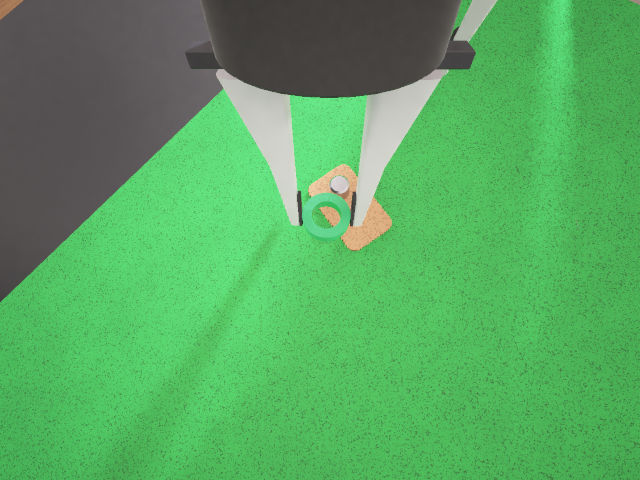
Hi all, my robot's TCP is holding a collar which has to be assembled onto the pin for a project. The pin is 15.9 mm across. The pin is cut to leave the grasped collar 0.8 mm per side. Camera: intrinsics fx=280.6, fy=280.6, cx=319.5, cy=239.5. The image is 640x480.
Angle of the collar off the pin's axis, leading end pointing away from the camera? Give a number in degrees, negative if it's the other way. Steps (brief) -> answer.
If it were straight, the collar would be seen about 18° from end-on
It's seen about 22° from end-on
Its upper end leans 22 - 18 = 4° away from the camera, so its leading end points towards the camera
Answer: -4

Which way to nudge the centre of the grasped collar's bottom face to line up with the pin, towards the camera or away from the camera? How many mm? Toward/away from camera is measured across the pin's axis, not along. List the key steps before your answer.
Leading end at x=326, y=219, pin at x=339, y=183
Gap along the axis ≈ 38.4 mm
Pushed straight on, it lands at x=330, y=234
Its miss has a component of 48.8 px towards the camera
Scale that way ≈ 1.22 px/mm
Offset = 48.8 / 1.22 = 40.0 mm
Answer: 40.0 mm away

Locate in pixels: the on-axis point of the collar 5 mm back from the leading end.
x=326, y=216

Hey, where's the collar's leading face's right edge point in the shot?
x=349, y=216

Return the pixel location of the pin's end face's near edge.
x=340, y=191

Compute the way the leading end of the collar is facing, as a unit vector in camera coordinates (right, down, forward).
[0.02, 0.30, 0.95]
